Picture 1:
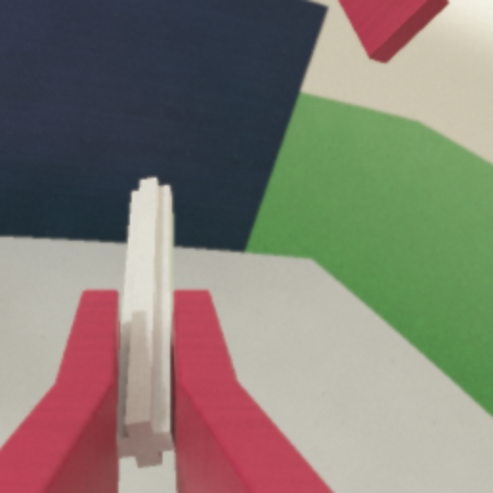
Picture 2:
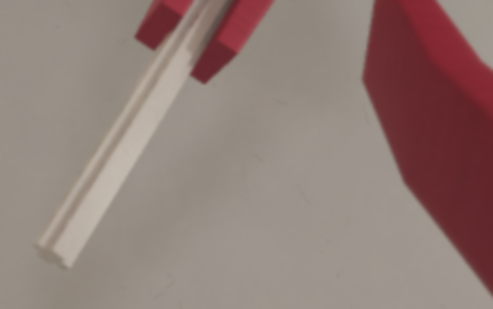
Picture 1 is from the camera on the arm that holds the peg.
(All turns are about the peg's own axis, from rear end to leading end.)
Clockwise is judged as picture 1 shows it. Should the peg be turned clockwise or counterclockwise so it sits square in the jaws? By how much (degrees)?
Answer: 12° clockwise

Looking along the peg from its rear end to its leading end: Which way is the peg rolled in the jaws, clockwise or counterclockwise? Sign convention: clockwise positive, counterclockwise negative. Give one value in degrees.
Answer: -12

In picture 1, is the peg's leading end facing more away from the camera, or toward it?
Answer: away

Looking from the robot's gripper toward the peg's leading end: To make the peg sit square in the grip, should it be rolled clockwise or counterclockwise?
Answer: clockwise
